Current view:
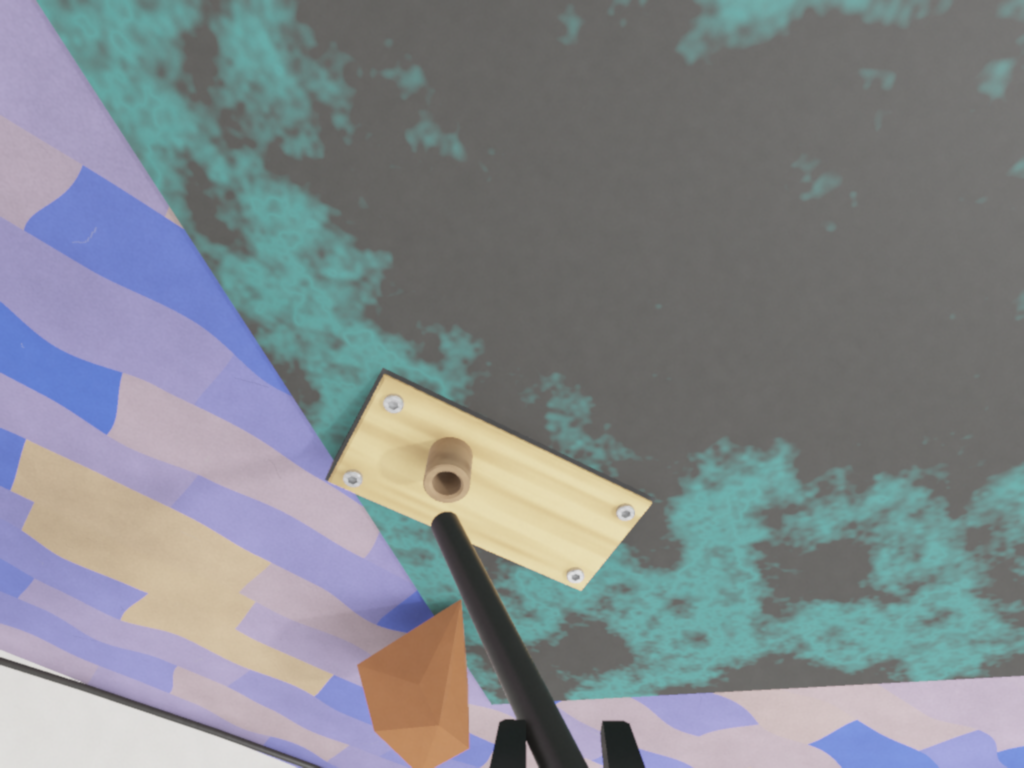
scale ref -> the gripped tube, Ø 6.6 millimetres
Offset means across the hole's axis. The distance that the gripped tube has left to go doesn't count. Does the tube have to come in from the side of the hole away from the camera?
No
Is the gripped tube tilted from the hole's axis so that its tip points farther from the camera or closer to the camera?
Farther
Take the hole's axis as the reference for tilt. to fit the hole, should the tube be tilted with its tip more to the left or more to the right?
right
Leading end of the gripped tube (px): (444, 523)
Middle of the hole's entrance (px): (446, 484)
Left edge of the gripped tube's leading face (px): (430, 524)
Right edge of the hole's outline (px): (461, 486)
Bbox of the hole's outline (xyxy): [431, 472, 461, 496]
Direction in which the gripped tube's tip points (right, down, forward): [-0.35, -0.38, 0.85]
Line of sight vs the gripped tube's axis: 38.0°
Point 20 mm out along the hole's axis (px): (438, 538)
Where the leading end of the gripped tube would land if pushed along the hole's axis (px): (450, 483)
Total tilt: 21.2°
